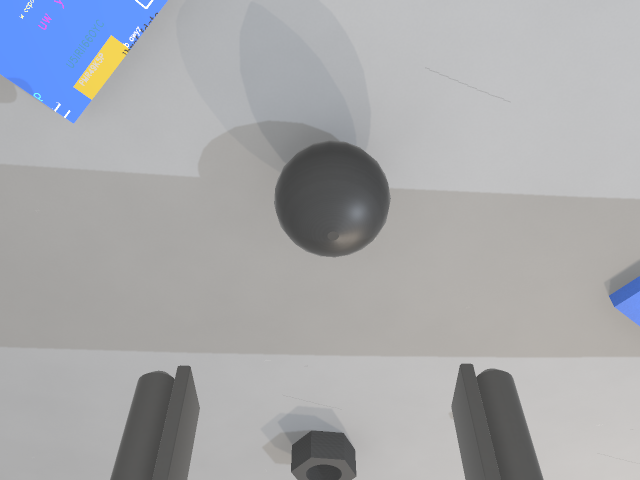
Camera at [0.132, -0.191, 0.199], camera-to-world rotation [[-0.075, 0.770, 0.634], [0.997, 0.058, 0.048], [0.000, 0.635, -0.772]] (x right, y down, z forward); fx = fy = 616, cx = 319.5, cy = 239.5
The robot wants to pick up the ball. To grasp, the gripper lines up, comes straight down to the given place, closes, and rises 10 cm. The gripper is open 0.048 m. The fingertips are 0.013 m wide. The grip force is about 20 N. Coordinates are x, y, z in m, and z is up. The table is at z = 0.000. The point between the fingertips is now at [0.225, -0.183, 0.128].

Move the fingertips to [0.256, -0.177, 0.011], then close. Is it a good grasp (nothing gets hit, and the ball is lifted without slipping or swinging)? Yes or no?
Yes
